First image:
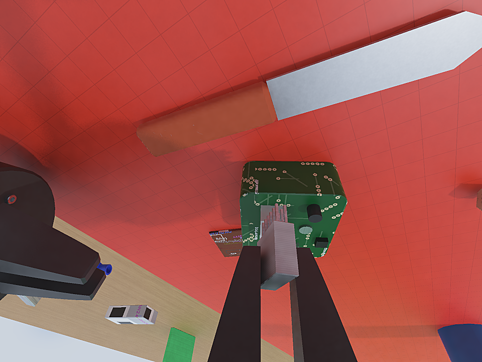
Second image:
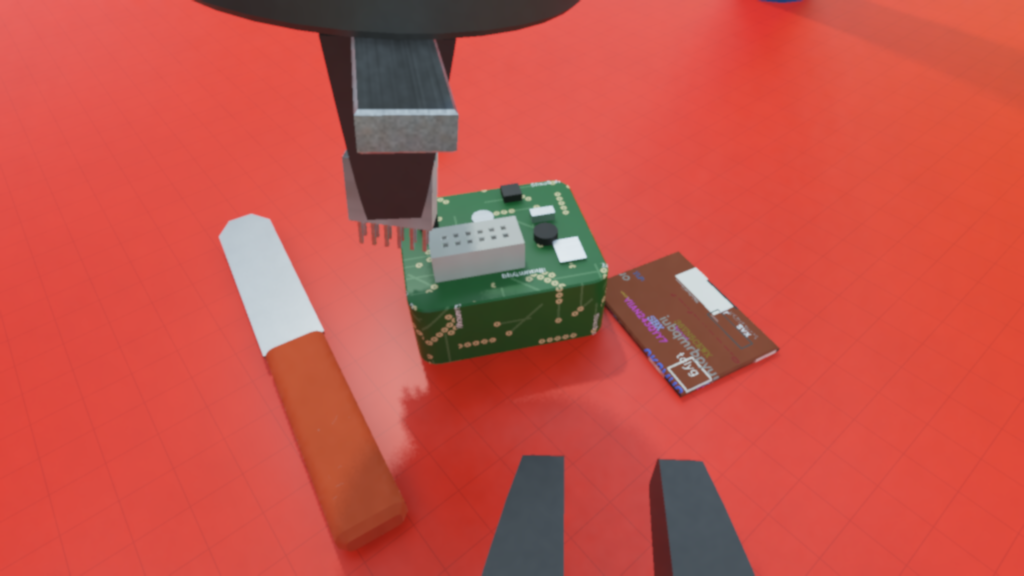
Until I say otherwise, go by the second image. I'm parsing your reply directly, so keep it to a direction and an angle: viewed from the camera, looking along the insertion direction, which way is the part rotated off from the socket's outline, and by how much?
clockwise 16°
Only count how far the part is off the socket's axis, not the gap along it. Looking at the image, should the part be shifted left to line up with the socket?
No
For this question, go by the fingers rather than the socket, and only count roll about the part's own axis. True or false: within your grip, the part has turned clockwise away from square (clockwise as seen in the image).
True
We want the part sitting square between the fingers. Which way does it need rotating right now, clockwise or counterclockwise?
It needs rotating counterclockwise, by 16°.
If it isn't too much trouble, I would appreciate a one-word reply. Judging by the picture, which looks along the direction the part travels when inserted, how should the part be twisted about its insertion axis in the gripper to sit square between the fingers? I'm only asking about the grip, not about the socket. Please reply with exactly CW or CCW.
CCW
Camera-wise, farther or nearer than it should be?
Nearer
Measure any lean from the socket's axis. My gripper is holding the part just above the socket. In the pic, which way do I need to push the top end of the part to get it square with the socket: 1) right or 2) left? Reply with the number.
2
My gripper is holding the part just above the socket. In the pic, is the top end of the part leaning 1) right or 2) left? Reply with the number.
1
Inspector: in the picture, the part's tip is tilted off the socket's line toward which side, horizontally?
Left
